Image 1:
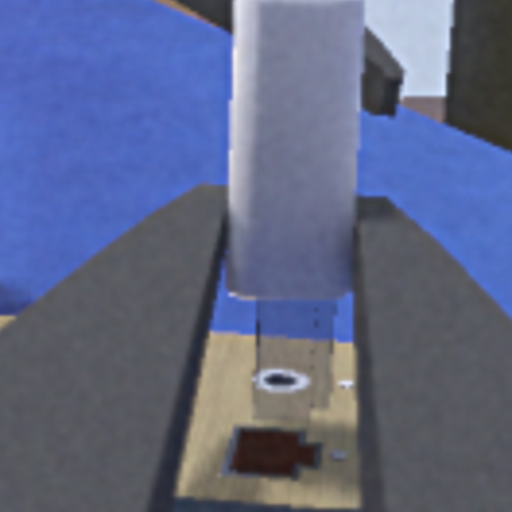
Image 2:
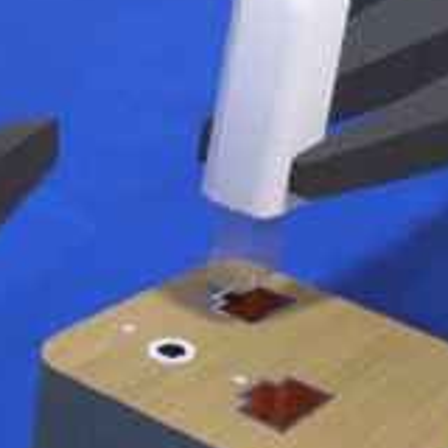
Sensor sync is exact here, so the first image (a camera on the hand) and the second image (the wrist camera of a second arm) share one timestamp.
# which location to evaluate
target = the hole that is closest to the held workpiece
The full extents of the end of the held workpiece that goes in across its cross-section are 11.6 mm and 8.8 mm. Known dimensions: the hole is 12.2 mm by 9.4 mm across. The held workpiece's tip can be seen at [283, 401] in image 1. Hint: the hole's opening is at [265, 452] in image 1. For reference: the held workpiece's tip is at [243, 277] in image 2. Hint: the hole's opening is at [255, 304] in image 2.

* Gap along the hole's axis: 5 mm
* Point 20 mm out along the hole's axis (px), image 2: [273, 194]
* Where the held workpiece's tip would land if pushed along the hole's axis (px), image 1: [280, 443]
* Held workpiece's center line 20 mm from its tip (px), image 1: [290, 238]
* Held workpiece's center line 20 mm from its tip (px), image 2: [262, 167]
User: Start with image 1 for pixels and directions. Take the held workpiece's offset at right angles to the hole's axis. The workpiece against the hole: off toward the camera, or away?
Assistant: away
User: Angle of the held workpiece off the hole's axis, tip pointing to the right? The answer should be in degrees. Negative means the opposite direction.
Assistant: 1
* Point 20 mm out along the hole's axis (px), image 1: [276, 288]
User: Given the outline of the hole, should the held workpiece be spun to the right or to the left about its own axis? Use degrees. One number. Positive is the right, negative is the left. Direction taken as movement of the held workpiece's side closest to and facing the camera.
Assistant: -3
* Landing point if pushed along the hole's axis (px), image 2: [238, 306]
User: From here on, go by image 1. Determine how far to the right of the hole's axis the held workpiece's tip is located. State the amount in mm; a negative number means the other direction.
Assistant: 2
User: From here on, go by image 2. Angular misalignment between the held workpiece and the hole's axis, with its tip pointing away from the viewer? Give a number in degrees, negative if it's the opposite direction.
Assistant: 1
